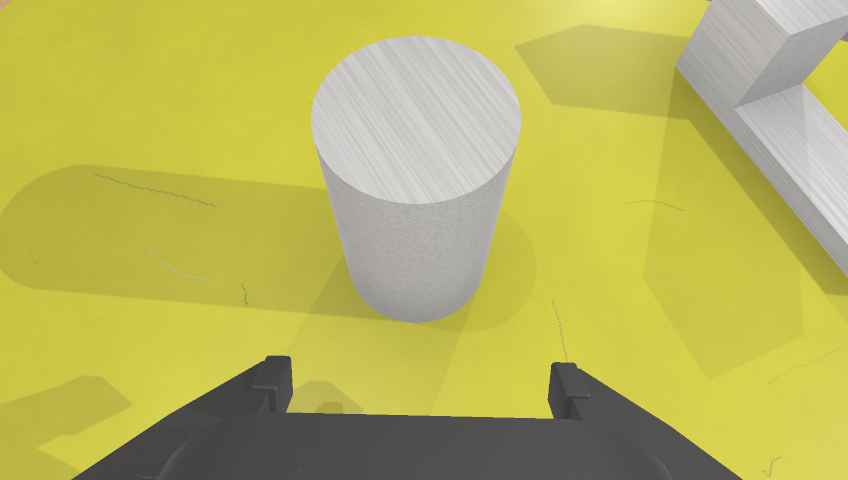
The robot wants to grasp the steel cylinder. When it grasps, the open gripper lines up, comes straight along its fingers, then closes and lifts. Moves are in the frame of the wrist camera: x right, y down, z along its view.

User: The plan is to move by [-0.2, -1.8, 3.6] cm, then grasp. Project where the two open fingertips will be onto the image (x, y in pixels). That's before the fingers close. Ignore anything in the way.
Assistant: [311, 291] and [517, 296]

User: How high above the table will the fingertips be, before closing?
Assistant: 1.7 cm

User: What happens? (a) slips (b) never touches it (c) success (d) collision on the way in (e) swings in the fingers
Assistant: a
